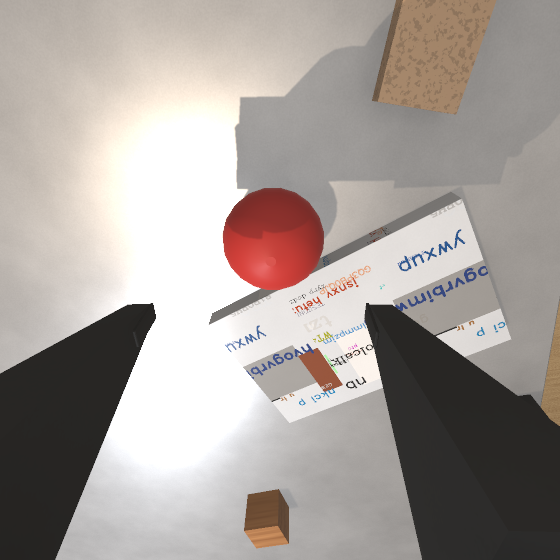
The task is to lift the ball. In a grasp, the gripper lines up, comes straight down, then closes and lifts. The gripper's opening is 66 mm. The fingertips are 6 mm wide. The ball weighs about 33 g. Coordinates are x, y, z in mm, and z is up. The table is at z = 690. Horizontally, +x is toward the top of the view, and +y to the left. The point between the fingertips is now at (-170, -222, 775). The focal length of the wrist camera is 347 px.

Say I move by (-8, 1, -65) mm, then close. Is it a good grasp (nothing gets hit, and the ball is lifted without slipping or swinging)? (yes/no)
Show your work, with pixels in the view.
Open fingertips: (201, 250) and (336, 250)
Their height above the table: 20 mm
Way in: clear.
The fingers overlap it by 27 mm from their tips.
Width at the pads: 46 mm
Once gripped, the pads press on it about 20° from head-on.
Weight: about 33 g
Center of mass: (273, 239), 7 mm horizontally from the middle of where it's gripped
The pads can hold that.
Answer: yes

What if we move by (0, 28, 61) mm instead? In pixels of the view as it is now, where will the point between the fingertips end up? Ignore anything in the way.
(57, 515)

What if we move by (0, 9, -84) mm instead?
(255, 221)
